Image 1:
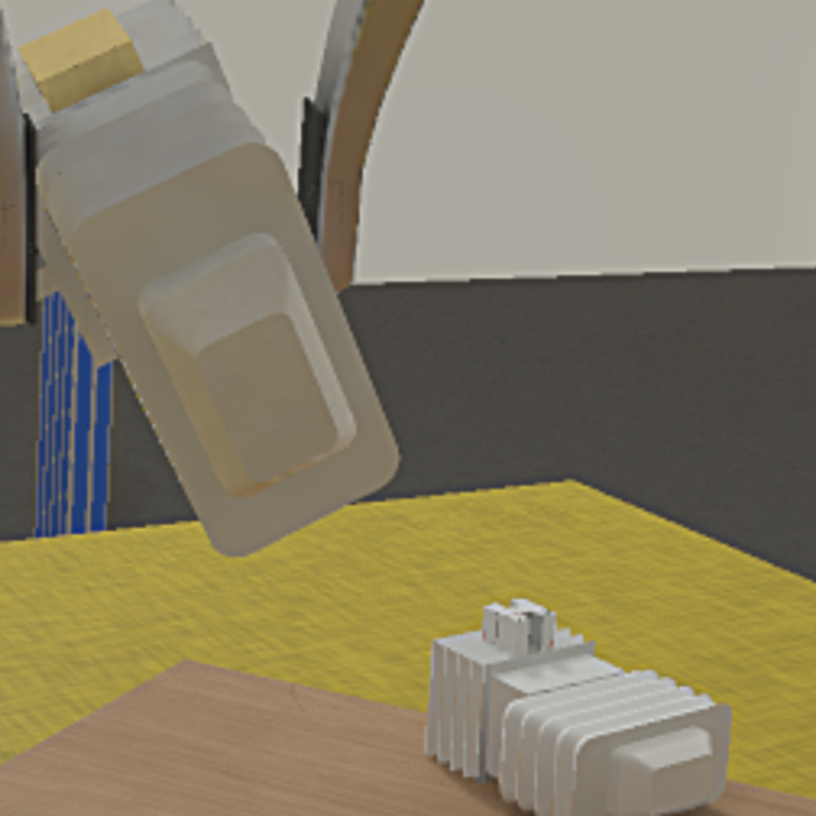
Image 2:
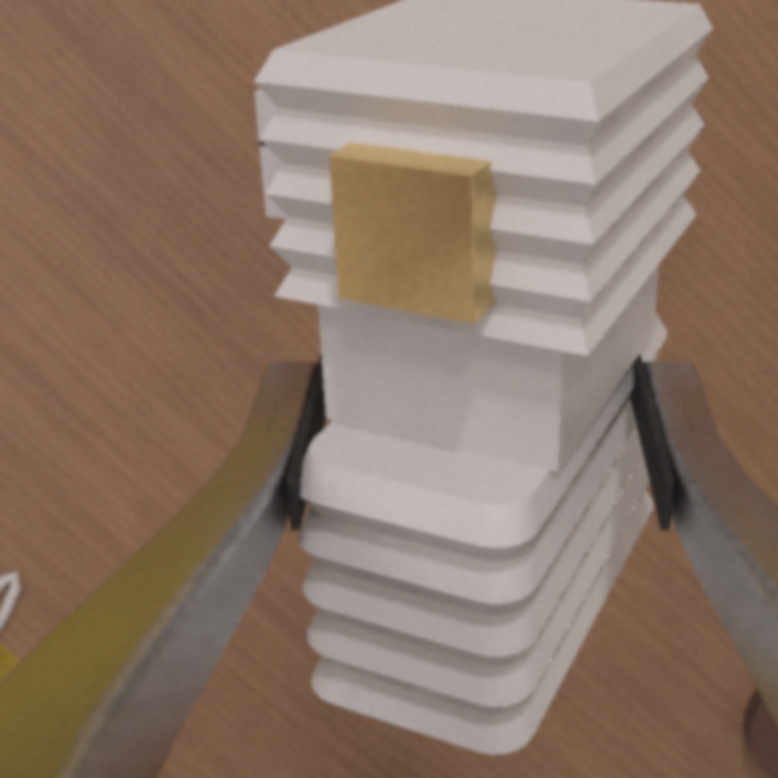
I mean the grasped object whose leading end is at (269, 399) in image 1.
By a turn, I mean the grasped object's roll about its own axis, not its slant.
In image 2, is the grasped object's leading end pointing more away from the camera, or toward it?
Away
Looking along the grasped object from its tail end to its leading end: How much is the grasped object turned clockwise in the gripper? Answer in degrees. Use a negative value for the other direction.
+24
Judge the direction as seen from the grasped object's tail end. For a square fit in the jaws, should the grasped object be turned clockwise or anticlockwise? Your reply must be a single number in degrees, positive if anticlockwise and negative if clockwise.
+24
